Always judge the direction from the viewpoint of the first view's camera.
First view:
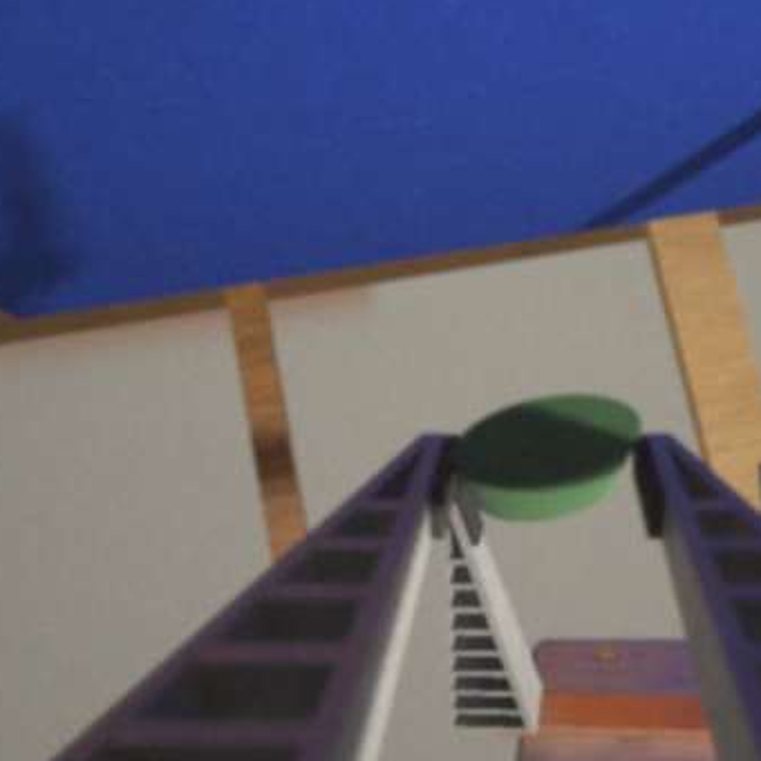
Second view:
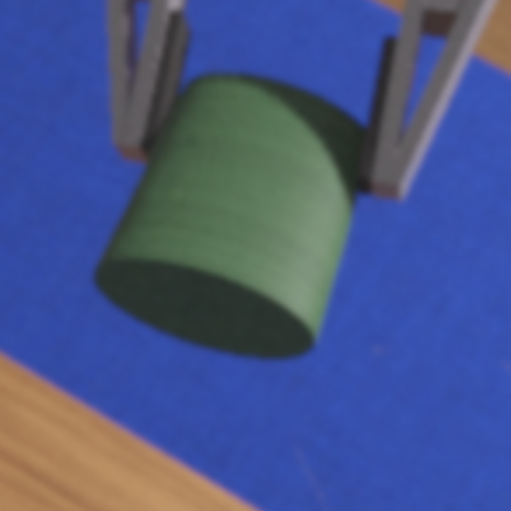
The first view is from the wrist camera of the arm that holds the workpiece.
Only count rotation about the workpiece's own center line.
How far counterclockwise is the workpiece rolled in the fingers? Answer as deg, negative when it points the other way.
12
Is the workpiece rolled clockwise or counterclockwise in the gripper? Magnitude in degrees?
counterclockwise, 12°
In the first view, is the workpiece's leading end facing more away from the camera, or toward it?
away
